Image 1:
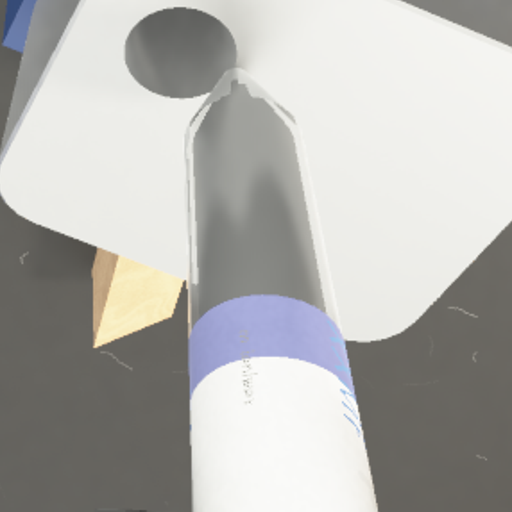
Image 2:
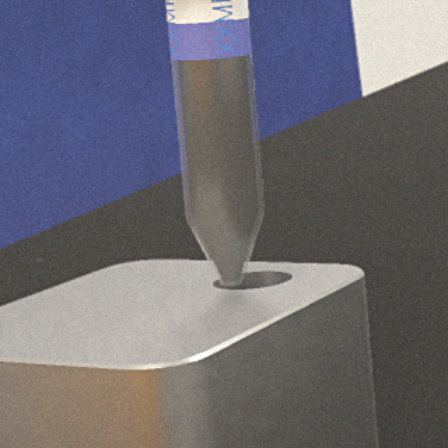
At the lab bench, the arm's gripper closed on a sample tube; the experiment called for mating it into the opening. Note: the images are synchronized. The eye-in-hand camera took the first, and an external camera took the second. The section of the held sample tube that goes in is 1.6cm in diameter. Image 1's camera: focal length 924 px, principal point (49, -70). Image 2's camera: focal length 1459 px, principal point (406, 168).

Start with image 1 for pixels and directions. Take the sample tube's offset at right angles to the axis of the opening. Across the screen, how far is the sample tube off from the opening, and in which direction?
8 mm to the right

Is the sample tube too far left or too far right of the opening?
right

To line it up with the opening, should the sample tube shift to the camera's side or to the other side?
the camera's side

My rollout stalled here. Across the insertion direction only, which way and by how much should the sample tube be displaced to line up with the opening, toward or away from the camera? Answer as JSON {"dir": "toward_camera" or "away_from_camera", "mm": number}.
{"dir": "toward_camera", "mm": 4}

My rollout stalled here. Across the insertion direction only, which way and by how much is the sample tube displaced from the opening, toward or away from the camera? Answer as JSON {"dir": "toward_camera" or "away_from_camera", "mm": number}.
{"dir": "away_from_camera", "mm": 4}
